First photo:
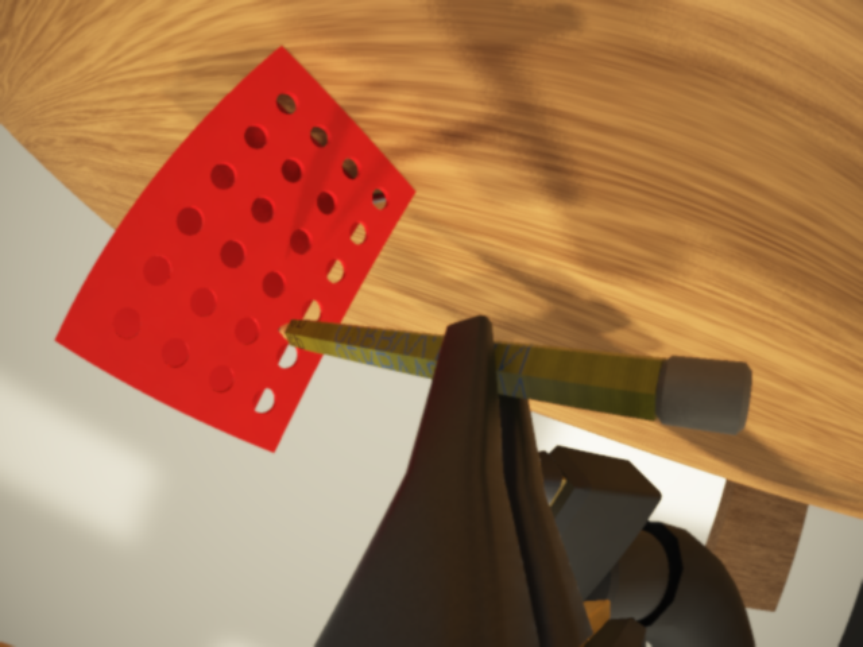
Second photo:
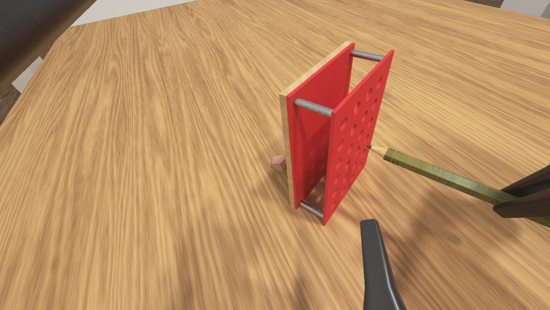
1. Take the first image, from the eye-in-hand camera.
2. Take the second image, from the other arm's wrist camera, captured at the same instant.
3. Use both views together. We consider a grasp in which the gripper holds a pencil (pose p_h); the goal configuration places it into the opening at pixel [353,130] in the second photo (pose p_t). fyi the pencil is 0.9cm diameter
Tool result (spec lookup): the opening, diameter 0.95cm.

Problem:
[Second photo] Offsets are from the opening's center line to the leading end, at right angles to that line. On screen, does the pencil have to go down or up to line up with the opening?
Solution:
Up
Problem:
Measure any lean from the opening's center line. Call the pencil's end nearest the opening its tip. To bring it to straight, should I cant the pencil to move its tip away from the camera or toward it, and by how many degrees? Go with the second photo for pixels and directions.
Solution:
Tip away from the camera, 3°
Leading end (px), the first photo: (279, 329)
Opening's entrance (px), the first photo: (247, 330)
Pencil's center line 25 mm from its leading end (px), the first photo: (317, 336)
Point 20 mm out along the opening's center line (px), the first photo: (269, 339)
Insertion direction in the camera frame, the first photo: [-0.72, -0.11, 0.68]
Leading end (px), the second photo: (366, 145)
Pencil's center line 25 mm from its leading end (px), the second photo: (404, 160)
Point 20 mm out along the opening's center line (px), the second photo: (381, 140)
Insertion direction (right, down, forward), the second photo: [-0.79, -0.39, 0.48]
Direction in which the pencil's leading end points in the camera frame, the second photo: [-0.81, -0.40, 0.44]
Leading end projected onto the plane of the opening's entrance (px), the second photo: (349, 139)
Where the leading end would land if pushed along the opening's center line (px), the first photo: (264, 324)
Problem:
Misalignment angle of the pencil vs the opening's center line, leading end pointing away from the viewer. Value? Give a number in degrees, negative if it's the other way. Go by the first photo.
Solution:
1
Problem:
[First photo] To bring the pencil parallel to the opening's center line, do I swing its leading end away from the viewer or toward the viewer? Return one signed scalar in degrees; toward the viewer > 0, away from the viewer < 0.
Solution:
1
